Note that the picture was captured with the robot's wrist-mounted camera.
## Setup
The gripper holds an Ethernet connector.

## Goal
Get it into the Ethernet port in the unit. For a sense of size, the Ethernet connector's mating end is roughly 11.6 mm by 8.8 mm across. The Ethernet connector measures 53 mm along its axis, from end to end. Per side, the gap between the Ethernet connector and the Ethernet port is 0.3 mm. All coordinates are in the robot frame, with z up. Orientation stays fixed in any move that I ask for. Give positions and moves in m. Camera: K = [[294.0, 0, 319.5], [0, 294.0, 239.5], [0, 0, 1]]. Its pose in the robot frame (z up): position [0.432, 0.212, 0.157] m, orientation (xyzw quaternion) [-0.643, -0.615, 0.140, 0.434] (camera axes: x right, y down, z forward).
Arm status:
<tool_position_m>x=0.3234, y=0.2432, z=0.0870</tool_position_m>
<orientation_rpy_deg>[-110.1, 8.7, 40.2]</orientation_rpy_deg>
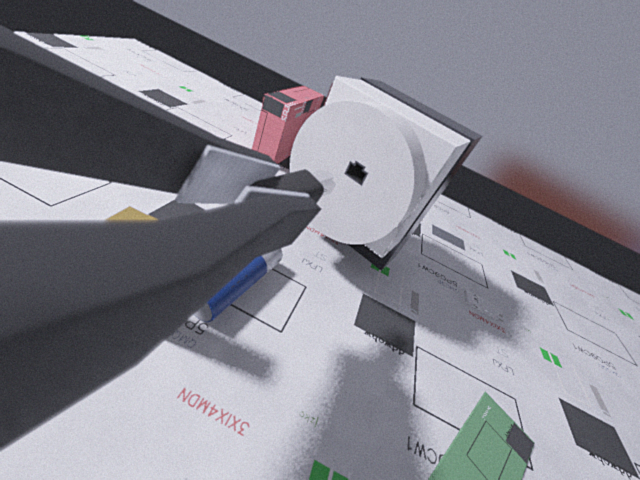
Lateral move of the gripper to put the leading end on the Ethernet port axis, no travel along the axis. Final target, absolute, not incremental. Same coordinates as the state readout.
x=0.3237, y=0.2434, z=0.0860
